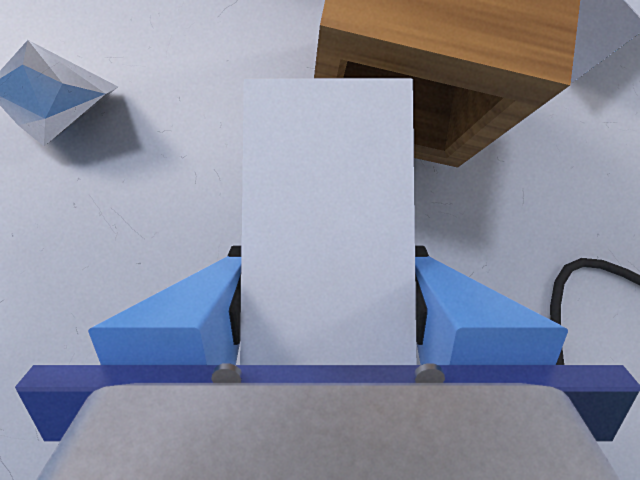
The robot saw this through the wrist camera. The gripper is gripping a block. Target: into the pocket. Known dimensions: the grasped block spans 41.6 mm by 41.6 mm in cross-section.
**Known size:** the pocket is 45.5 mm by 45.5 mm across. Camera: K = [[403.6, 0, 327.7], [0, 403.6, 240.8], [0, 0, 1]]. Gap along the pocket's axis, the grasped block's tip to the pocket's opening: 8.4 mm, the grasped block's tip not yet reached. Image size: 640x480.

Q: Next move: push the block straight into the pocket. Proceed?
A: No. Swing the block's tail end 11° left and 5° closer to the camera, pivoting on its tip. Turn it 5° clockwise, as seen from its tail end. Shift the block 23.8 mm right and 13.7 mm farther from the camera. Then push it straight in.
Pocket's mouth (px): (404, 118)
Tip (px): (328, 110)
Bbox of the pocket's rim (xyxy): [330, 65, 505, 155]
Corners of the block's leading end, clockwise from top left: (243, 78), (412, 78), (387, 133), (268, 133)
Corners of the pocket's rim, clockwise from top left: (346, 65), (505, 102), (443, 155), (330, 130)
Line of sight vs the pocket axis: 64°
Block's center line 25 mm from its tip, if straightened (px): (311, 190)
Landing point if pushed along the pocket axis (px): (333, 84)
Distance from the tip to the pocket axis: 27.5 mm
